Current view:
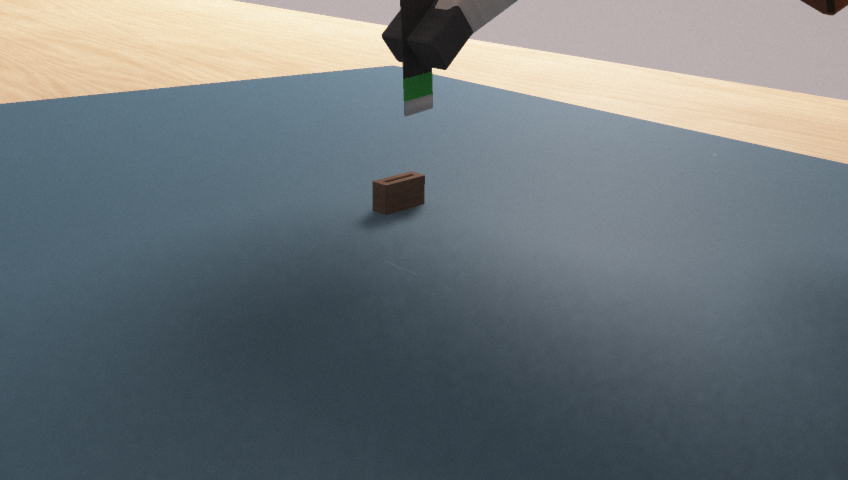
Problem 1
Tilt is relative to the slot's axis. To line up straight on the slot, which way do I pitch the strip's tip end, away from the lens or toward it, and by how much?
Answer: Toward the lens, 4°
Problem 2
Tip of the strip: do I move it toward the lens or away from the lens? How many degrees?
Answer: Toward the lens, 4°
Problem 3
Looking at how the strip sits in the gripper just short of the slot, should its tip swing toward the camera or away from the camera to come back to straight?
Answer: Its tip should swing 4° toward the camera.
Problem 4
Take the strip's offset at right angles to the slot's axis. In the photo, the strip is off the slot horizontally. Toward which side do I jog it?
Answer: The left side
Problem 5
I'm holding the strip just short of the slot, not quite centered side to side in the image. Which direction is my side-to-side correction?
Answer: Leftward.
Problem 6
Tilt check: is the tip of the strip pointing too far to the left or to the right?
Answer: right
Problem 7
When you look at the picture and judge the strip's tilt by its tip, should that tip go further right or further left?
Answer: The tip should go further left.
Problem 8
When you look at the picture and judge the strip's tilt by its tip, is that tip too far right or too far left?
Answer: The tip is too far right.
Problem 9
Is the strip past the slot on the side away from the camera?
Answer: No
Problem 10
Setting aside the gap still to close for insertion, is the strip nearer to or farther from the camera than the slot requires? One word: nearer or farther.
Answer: nearer
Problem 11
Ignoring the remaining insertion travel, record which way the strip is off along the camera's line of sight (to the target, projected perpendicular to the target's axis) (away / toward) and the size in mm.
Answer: Toward, 8 mm
